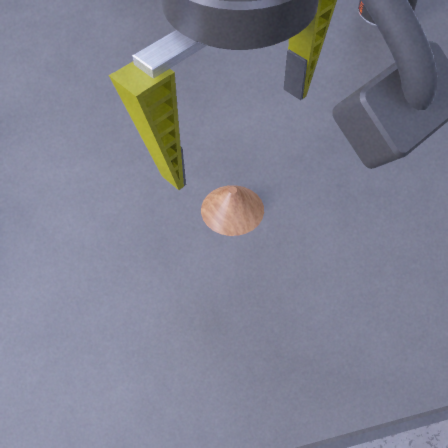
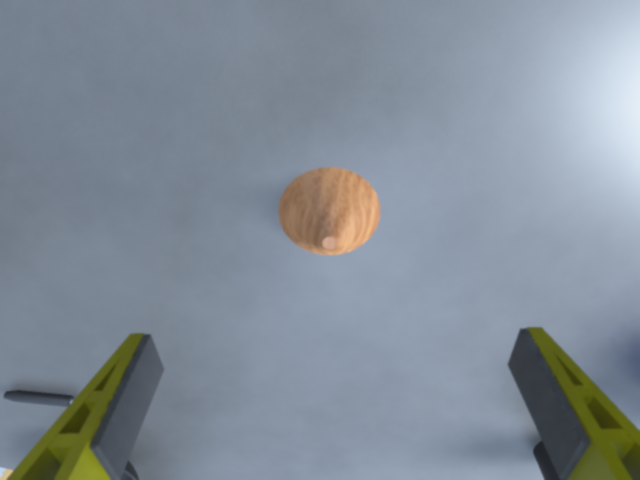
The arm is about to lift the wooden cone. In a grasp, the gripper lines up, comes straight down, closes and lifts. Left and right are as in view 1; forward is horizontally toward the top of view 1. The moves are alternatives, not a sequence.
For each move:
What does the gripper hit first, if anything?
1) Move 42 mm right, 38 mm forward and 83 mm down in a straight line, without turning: The wooden cone
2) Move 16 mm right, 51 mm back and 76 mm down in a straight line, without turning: Nothing
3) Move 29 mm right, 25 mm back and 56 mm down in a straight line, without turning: Nothing
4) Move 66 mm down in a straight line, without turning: Nothing
